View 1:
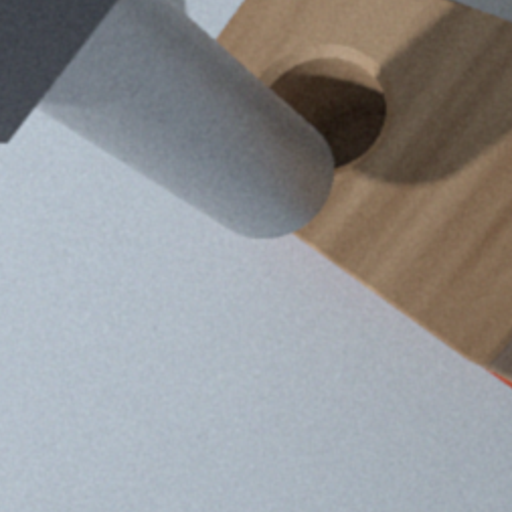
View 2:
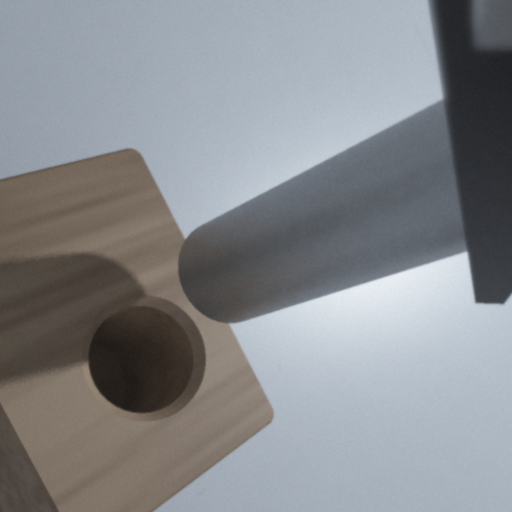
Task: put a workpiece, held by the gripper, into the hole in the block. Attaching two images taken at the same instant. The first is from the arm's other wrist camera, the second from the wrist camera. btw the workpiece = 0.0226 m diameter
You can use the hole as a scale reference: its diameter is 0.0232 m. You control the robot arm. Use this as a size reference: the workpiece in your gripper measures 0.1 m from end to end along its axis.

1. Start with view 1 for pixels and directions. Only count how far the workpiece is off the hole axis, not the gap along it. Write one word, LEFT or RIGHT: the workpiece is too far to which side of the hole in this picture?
LEFT
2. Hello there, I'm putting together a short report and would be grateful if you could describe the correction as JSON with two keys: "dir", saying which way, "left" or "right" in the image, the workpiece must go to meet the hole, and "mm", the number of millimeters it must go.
{"dir": "right", "mm": 6.5}
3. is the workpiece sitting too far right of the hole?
no
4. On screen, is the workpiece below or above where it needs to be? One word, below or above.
below
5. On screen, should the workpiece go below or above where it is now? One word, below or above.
above
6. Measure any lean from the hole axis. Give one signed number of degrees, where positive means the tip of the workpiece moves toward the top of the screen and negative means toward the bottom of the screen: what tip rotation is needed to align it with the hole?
4
